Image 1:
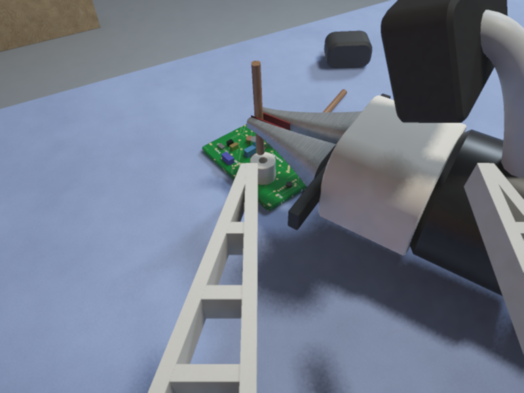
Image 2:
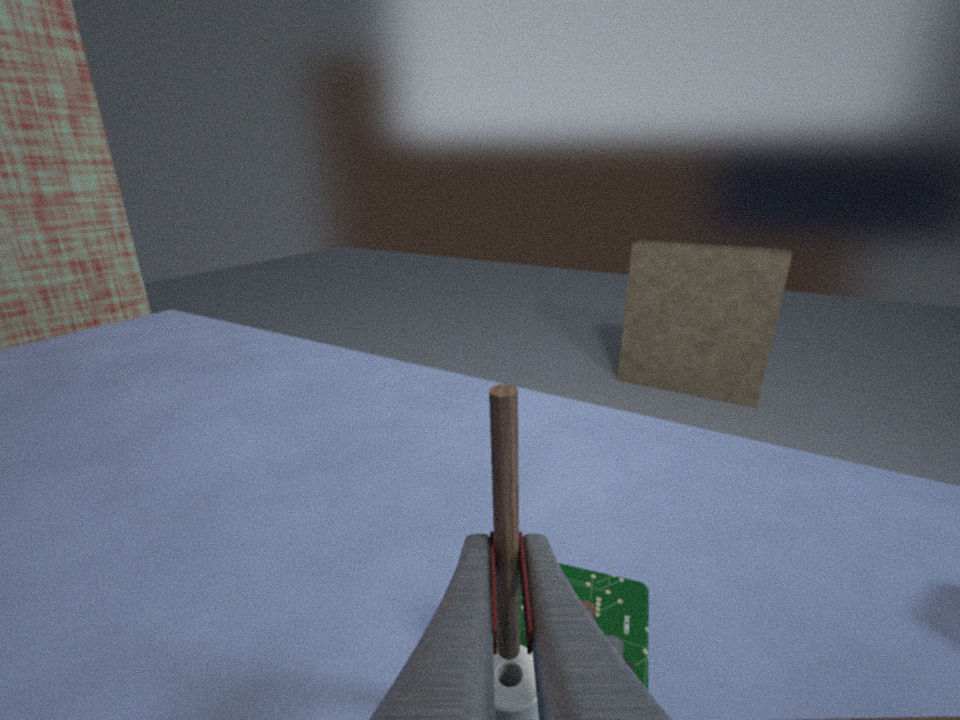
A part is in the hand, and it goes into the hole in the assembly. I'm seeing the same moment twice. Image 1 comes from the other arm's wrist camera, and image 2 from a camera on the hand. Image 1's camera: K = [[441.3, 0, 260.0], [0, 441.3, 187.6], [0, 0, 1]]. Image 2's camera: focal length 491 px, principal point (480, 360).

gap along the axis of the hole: 6.1 mm
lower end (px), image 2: (508, 649)
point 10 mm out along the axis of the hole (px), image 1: (262, 148)
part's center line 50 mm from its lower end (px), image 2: (504, 464)
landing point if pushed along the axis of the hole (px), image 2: (508, 667)
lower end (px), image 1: (260, 152)
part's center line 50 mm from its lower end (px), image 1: (257, 87)
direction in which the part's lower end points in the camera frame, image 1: [0.04, 0.67, 0.75]
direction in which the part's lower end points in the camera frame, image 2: [0.04, 0.93, 0.38]
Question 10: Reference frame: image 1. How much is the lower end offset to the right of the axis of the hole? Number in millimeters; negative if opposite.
-1.2
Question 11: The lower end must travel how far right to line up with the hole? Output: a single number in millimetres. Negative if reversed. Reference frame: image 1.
1.2
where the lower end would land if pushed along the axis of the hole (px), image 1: (260, 159)
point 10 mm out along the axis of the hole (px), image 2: (509, 642)
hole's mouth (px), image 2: (508, 673)
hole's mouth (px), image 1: (262, 160)
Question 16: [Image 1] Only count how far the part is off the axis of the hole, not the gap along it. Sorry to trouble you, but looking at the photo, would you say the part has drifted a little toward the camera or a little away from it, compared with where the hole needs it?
away
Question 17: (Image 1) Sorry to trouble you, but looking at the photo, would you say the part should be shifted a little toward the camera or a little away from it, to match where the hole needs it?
toward
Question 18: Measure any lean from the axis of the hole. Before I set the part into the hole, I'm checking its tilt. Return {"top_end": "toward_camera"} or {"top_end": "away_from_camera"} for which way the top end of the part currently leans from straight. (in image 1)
{"top_end": "toward_camera"}
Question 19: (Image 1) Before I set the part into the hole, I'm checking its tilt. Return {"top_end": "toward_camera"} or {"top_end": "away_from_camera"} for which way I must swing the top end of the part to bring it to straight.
{"top_end": "away_from_camera"}
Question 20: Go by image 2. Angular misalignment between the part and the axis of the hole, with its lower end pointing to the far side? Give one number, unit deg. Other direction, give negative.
1
